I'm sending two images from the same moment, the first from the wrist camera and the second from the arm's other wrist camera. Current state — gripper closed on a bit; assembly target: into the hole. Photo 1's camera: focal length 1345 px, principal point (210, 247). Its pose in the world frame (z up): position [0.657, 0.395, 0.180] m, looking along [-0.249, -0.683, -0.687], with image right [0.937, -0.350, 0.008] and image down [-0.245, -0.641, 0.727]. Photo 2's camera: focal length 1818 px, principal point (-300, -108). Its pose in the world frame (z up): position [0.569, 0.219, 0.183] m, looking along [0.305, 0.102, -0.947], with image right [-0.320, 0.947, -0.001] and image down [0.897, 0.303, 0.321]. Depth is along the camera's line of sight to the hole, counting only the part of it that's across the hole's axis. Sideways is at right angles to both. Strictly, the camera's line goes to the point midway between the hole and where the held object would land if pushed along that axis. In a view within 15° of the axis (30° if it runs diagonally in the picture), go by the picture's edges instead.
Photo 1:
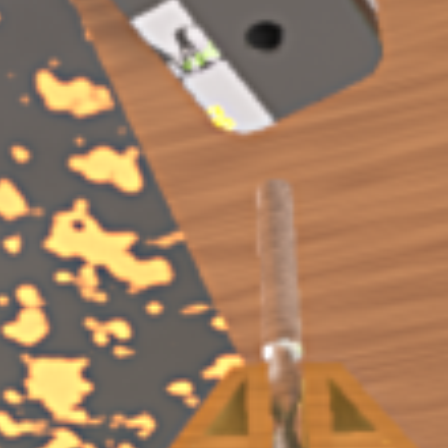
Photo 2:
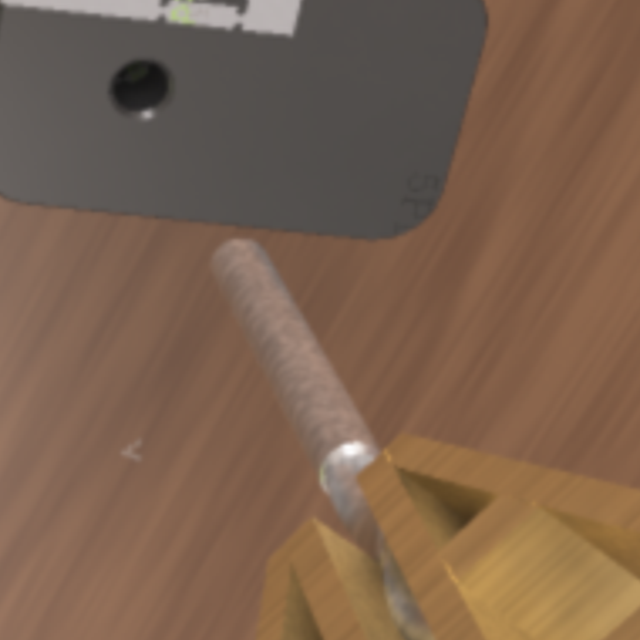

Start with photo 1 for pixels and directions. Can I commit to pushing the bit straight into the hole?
Yes. It's lined up and straight, so slide it straight in.
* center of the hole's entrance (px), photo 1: (265, 38)
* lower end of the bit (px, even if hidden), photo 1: (274, 188)
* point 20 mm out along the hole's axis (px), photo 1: (270, 132)
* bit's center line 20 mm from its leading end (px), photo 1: (280, 308)
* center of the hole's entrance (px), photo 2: (142, 88)
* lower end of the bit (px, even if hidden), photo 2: (237, 260)
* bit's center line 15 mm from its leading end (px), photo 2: (297, 370)
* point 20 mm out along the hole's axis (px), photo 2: (196, 190)
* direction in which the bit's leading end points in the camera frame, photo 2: [0.00, -0.32, 0.95]
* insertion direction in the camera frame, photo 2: [0.00, -0.32, 0.95]
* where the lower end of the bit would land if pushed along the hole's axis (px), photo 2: (145, 90)
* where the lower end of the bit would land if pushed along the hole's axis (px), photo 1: (265, 36)
